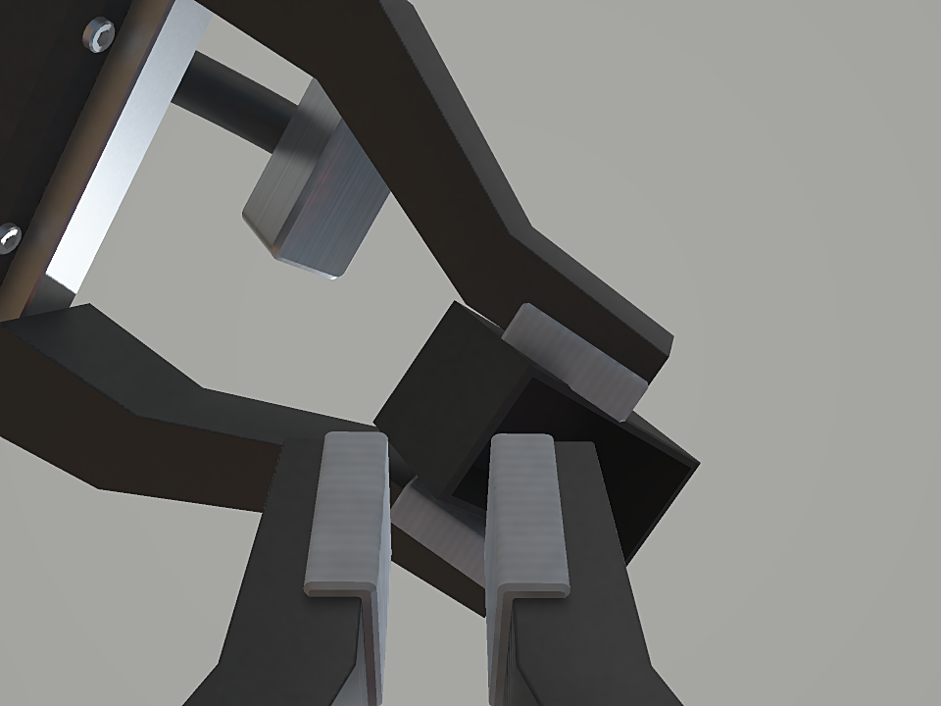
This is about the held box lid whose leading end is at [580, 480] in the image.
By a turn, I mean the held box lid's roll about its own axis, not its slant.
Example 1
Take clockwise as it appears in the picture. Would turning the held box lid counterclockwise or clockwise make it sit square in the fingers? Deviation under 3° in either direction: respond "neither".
counterclockwise

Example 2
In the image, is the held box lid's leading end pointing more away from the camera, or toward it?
toward
